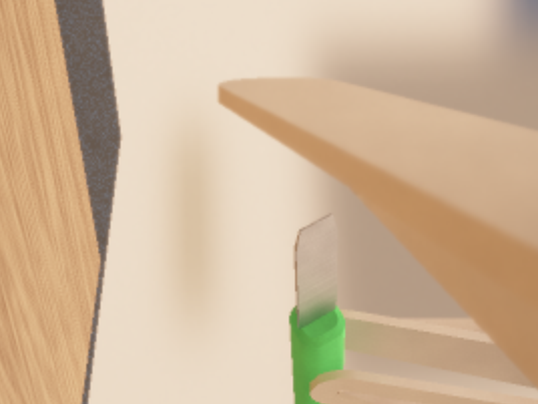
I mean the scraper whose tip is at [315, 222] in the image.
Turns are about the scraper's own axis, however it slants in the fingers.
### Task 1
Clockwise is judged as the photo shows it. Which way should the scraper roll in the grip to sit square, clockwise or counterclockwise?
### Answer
Clockwise
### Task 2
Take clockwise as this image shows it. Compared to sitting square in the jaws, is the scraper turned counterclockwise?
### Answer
Yes
